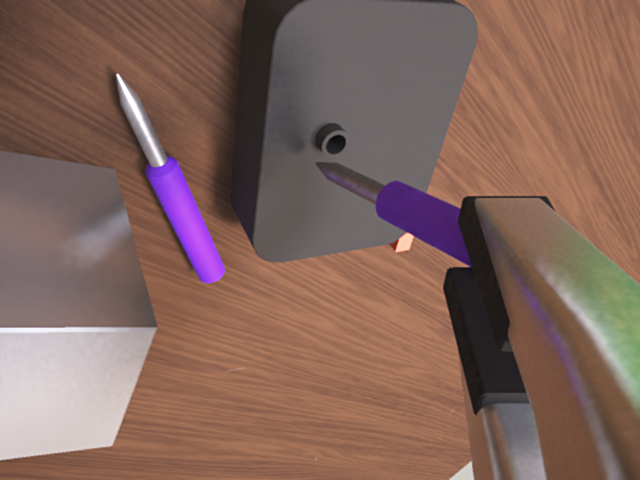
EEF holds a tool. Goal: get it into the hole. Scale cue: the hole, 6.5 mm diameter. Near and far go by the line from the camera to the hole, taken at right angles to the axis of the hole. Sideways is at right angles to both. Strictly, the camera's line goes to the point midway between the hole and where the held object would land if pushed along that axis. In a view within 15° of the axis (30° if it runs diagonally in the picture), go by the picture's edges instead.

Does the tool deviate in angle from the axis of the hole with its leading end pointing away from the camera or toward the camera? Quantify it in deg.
away, 2 degrees

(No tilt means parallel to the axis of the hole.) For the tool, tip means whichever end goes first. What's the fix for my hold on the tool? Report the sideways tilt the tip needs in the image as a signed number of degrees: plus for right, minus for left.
16°

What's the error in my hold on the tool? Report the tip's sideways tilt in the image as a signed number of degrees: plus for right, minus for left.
-16°

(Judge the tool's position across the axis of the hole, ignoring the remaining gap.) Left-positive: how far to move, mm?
-7.7 mm

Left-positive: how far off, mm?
7.7 mm

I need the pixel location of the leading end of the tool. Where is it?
(316, 163)

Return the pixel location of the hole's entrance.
(336, 144)

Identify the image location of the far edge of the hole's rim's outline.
(341, 151)

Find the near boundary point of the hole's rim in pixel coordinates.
(330, 137)

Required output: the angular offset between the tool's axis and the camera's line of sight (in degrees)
40 degrees

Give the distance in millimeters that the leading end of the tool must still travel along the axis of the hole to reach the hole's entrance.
2.6 mm

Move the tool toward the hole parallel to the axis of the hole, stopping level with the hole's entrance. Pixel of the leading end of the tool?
(312, 158)

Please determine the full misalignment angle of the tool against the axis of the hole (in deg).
16 degrees

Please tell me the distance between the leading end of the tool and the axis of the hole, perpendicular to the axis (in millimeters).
7.9 mm
